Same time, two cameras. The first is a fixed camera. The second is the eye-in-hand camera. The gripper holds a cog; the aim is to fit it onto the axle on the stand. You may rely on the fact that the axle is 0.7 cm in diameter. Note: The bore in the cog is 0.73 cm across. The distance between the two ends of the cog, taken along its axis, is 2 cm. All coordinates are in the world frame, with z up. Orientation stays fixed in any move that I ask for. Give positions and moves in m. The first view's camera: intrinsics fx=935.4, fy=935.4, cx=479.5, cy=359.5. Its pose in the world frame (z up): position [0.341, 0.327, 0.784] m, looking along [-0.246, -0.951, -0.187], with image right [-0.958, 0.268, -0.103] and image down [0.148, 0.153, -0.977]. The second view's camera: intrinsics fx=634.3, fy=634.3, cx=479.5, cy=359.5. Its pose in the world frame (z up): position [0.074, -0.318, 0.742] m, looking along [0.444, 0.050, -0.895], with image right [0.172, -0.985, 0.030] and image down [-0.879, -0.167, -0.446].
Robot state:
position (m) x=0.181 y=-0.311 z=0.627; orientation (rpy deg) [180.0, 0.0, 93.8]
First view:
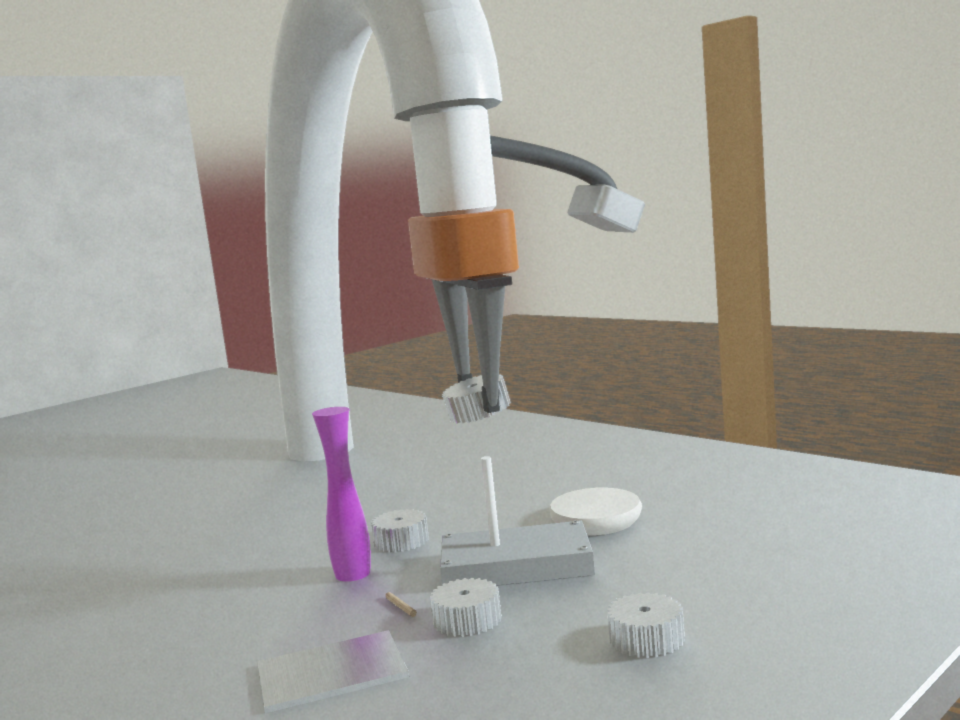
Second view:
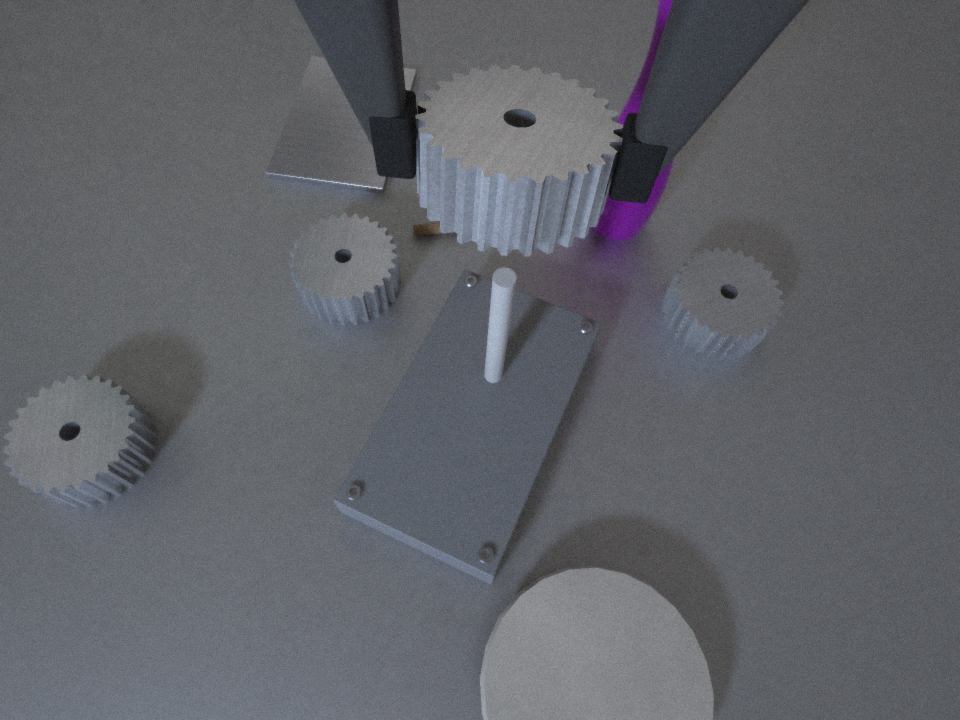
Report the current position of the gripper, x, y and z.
x=0.181 y=-0.311 z=0.627
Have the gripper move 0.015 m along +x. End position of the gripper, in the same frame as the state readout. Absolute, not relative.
x=0.196 y=-0.311 z=0.627
